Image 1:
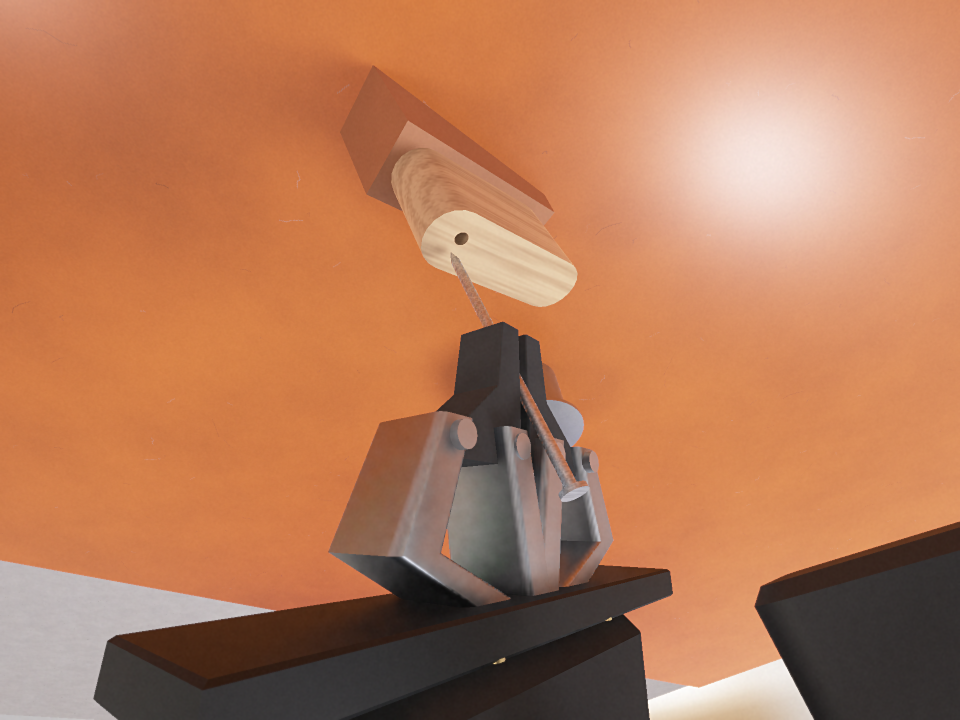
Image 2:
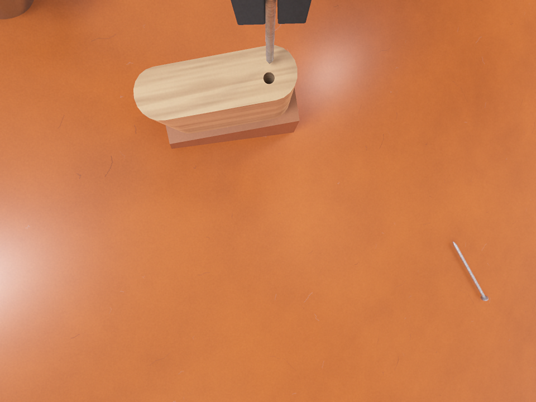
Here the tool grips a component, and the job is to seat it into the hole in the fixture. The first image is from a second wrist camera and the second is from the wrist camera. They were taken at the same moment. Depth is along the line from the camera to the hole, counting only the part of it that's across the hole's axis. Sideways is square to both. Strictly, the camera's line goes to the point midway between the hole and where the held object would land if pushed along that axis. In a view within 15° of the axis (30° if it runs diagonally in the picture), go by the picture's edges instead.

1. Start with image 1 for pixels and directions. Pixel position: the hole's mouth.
[461, 238]
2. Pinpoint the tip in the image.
[451, 252]
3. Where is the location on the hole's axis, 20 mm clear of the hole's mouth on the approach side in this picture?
[489, 290]
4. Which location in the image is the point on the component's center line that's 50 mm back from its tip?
[532, 411]
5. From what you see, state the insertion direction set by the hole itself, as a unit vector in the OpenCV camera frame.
[-0.34, -0.74, 0.58]
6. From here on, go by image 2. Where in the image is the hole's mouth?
[268, 78]
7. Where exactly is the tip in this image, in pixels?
[269, 63]
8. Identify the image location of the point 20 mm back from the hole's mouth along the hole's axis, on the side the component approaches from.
[269, 50]
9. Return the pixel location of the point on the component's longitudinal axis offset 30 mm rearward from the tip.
[270, 4]
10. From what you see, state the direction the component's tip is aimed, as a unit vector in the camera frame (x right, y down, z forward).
[0.00, -0.13, 0.99]
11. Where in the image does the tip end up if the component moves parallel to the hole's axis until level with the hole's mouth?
[269, 64]
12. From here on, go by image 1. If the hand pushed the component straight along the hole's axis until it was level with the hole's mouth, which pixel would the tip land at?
[449, 250]
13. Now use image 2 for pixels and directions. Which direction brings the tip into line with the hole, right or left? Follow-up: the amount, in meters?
left, 0.0002 m
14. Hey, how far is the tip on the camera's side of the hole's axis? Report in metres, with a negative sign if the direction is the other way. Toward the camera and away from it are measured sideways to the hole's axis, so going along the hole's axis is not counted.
-0.0042
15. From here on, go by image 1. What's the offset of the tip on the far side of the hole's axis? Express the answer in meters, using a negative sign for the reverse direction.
0.0013
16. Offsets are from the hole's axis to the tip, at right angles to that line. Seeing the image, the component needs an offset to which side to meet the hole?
The right
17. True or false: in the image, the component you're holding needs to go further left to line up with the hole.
False
